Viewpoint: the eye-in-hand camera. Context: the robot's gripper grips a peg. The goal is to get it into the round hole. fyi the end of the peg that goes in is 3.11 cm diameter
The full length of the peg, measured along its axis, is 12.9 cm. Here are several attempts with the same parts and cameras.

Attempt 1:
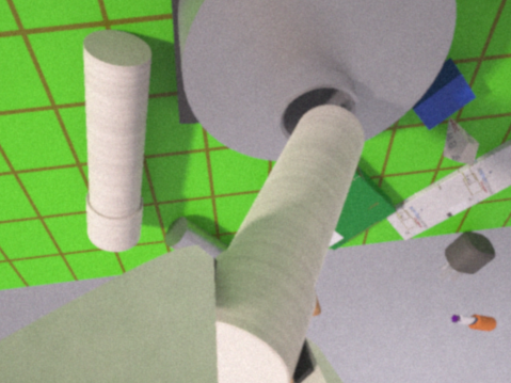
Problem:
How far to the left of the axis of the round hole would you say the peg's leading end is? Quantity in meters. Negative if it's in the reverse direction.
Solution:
-0.0027
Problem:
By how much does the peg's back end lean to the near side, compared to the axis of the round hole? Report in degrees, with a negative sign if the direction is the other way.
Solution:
26
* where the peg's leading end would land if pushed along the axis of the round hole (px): (323, 117)

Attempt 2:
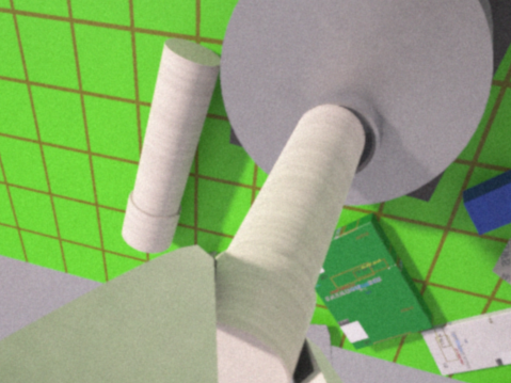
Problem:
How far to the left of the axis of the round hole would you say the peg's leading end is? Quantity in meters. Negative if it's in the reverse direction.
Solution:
0.0036
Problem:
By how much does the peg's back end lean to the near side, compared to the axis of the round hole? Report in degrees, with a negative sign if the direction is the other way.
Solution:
0
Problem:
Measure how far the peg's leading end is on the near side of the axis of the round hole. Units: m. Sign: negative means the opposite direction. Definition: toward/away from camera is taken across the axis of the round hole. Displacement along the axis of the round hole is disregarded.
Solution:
0.0009
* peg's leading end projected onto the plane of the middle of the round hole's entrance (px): (329, 138)

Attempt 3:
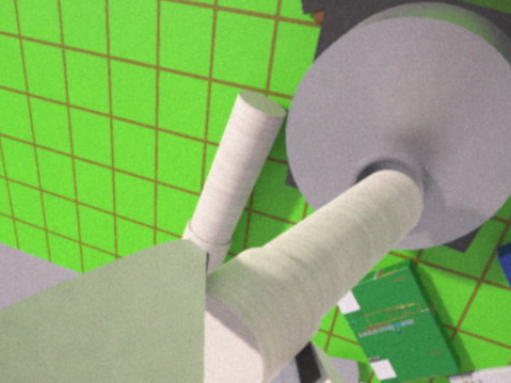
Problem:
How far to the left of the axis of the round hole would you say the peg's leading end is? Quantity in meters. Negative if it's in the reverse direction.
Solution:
-0.0043
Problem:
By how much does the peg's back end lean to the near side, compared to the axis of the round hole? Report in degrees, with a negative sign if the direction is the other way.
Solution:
5
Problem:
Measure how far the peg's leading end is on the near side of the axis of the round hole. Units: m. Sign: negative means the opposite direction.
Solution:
0.0080
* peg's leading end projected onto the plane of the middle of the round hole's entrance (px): (398, 183)

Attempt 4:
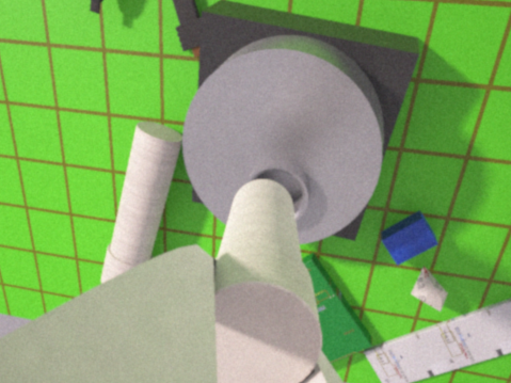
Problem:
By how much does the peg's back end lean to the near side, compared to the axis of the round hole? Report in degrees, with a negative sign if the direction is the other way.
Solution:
17
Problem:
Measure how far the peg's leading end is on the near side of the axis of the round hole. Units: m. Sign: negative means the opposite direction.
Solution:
0.0107
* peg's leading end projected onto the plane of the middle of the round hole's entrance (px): (276, 179)

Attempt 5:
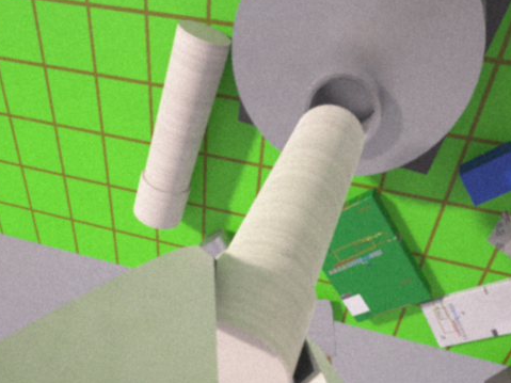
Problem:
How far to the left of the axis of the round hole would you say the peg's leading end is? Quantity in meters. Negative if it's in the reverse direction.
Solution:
0.0000
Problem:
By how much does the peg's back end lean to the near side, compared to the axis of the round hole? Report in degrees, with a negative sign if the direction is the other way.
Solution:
0
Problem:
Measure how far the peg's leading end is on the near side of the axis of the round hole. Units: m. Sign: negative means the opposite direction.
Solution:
0.0000
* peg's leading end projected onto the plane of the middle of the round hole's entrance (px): (340, 114)
